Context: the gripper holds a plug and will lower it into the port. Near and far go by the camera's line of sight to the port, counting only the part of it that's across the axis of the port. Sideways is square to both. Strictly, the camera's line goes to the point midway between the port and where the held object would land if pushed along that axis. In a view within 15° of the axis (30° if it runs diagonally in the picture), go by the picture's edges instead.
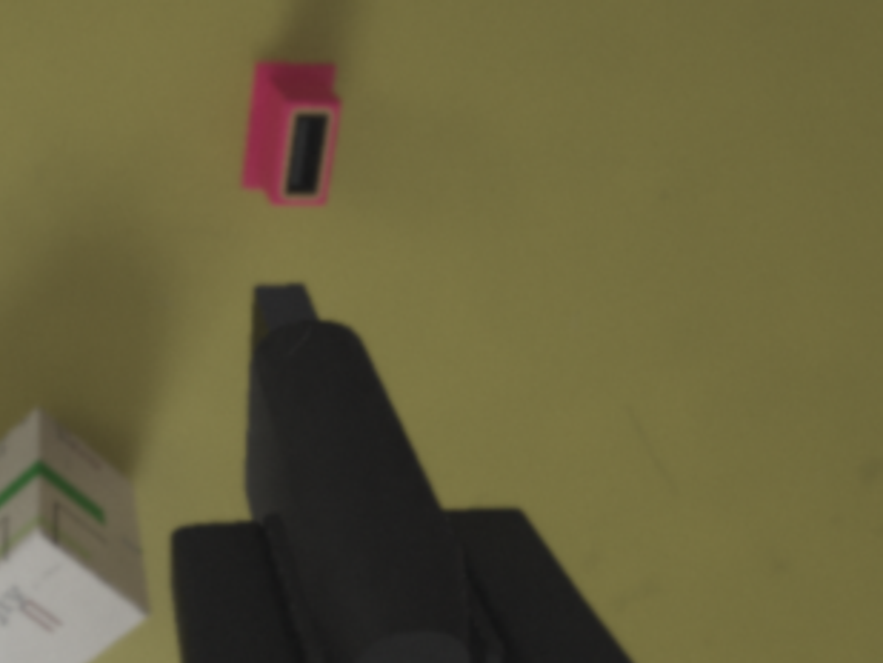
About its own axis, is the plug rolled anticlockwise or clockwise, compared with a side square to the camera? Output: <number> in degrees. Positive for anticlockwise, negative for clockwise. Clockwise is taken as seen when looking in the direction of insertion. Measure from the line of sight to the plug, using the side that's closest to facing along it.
-18.9
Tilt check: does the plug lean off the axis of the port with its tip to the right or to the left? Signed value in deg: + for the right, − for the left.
+2.3
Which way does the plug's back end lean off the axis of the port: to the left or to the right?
left
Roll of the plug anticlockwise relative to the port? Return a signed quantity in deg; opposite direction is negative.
+4.7
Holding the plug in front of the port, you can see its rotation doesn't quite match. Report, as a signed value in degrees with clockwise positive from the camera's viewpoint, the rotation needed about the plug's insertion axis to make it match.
+4.7 degrees
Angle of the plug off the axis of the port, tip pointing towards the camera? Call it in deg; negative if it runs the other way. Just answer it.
+2.5
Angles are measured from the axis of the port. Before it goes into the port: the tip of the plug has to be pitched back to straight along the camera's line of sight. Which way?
Away from the lens
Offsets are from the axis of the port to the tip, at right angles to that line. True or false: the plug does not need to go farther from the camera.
False
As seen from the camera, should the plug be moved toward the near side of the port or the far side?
far
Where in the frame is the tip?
(275, 342)
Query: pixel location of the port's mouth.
(306, 155)
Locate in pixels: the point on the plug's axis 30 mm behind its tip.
(355, 577)
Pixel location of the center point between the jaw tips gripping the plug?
(342, 542)
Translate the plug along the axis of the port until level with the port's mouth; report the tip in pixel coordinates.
(184, 125)
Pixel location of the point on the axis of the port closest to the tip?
(467, 384)
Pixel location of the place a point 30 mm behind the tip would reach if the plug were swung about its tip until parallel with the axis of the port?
(364, 556)
